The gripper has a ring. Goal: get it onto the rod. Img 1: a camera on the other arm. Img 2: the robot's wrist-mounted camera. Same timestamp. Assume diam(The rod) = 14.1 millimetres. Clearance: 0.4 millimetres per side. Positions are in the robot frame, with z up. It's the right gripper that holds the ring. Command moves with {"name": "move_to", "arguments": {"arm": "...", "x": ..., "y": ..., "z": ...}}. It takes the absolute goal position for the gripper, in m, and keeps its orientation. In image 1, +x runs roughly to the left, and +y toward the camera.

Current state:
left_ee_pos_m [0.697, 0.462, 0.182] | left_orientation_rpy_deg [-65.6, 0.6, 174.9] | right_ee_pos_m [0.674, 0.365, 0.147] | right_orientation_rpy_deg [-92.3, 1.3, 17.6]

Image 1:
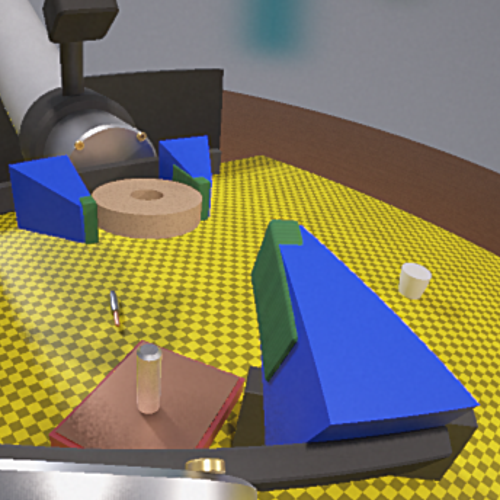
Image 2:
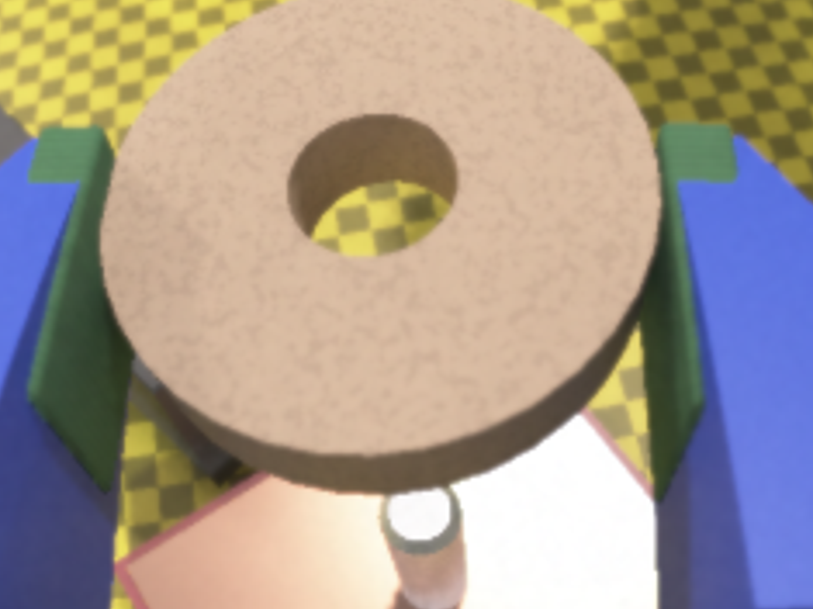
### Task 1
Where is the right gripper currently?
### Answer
[0.674, 0.365, 0.147]

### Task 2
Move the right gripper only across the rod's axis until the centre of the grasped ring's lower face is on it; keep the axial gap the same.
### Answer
{"name": "move_to", "arguments": {"arm": "right", "x": 0.672, "y": 0.364, "z": 0.147}}

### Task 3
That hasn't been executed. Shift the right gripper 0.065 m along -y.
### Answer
{"name": "move_to", "arguments": {"arm": "right", "x": 0.674, "y": 0.300, "z": 0.147}}
